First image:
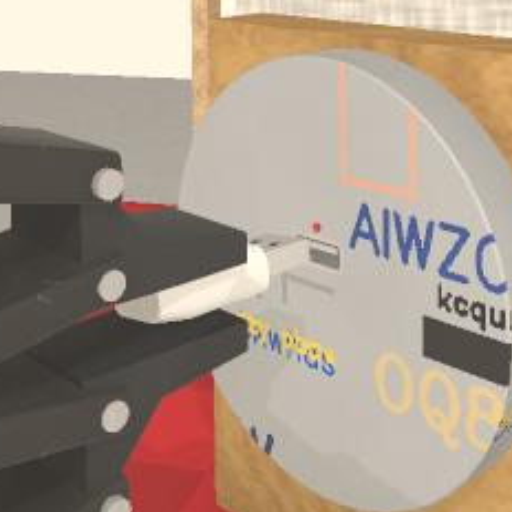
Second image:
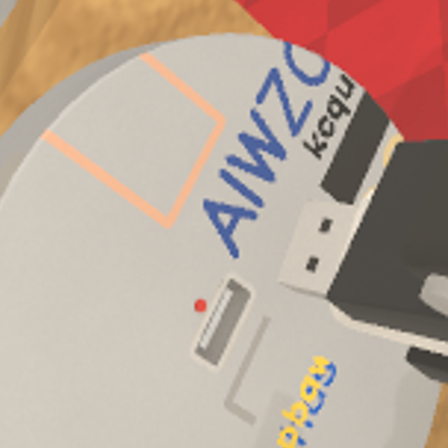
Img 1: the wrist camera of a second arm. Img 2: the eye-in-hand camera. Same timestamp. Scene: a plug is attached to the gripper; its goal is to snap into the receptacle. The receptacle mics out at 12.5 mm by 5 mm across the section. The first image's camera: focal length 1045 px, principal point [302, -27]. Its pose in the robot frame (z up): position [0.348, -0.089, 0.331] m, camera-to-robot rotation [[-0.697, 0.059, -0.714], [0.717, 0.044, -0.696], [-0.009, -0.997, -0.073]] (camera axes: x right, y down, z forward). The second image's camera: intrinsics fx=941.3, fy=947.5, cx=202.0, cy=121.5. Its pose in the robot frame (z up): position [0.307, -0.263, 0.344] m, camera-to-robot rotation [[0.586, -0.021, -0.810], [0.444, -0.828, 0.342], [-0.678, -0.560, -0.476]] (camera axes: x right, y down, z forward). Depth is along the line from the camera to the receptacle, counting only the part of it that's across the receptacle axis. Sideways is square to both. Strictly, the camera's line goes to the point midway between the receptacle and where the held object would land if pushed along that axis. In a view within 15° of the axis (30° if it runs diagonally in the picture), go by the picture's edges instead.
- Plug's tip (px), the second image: [301, 245]
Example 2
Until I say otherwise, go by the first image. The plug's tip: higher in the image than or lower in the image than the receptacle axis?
Higher
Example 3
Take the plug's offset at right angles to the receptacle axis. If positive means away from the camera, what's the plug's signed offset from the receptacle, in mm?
-13.0 mm
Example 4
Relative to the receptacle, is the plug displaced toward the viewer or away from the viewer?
Toward the viewer
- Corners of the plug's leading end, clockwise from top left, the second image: [305, 198], [327, 210], [298, 293], [275, 281]
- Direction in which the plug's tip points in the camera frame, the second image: [-0.58, -0.02, 0.82]
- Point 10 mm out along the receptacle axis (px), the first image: [283, 264]
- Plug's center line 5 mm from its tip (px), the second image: [326, 250]
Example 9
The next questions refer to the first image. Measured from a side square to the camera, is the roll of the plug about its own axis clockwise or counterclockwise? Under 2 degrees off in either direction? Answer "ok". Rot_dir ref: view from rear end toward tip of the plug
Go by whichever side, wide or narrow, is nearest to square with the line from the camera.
Clockwise
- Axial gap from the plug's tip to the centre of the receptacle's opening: 19.0 mm
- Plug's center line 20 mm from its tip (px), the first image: [204, 275]
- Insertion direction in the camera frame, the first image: [0.70, -0.06, 0.71]
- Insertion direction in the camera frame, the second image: [-0.59, 0.02, 0.81]
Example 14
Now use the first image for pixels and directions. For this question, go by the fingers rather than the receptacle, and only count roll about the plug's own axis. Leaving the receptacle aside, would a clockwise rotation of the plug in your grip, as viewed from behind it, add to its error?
No
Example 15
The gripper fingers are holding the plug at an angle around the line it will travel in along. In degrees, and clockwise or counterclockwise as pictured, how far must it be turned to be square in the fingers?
9 degrees, clockwise
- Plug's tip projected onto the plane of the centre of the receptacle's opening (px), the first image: [354, 224]
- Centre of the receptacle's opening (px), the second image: [223, 321]
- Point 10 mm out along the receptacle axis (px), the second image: [265, 332]
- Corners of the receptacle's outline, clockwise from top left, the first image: [296, 233], [339, 246], [339, 270], [296, 256]
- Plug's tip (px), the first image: [288, 247]
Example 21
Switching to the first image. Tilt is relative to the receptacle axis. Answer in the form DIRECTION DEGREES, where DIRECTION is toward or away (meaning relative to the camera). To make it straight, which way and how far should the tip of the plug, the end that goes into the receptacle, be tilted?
away 2
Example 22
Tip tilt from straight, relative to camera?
2° toward the camera.
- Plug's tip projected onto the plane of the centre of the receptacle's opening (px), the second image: [217, 234]
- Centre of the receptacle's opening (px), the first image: [317, 251]
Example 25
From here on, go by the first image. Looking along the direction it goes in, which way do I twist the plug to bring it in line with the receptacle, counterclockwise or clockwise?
Twist it 9° clockwise.
